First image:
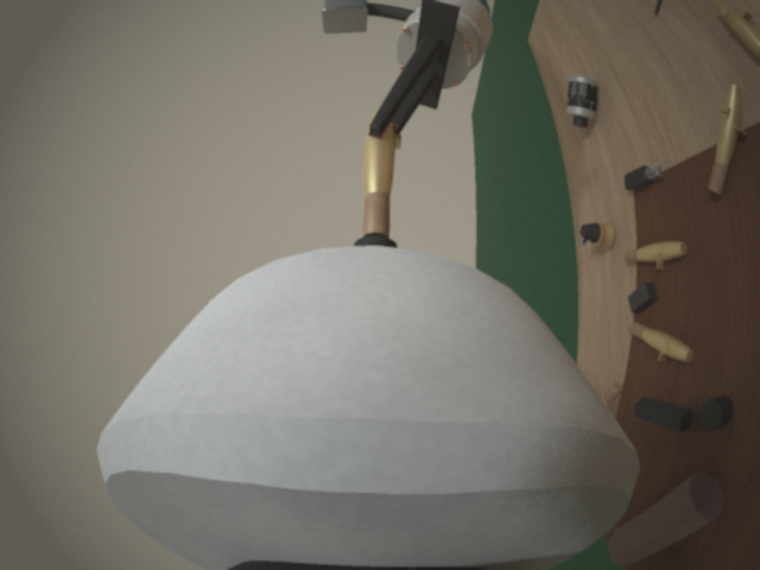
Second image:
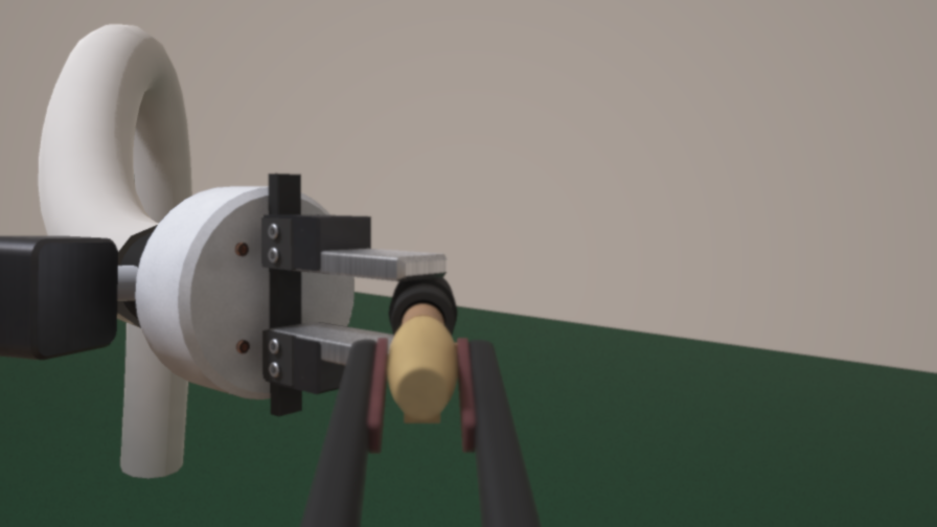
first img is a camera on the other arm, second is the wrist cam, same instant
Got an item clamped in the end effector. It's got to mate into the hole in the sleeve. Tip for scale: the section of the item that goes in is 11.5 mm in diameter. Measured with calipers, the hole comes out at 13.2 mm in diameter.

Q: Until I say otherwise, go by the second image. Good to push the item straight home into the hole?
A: Yes. It's lined up and straight, so push it straight in.

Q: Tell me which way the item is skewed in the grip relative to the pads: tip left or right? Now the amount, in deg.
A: 0°
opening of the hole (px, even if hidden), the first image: (375, 244)
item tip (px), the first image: (375, 238)
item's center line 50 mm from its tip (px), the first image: (379, 149)
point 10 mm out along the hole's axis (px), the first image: (376, 223)
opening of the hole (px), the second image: (423, 322)
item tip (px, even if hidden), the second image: (423, 324)
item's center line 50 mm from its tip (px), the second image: (422, 362)
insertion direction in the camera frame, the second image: [-0.06, -0.08, 0.99]
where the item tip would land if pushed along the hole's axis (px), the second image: (423, 322)
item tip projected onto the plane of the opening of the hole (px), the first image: (375, 244)
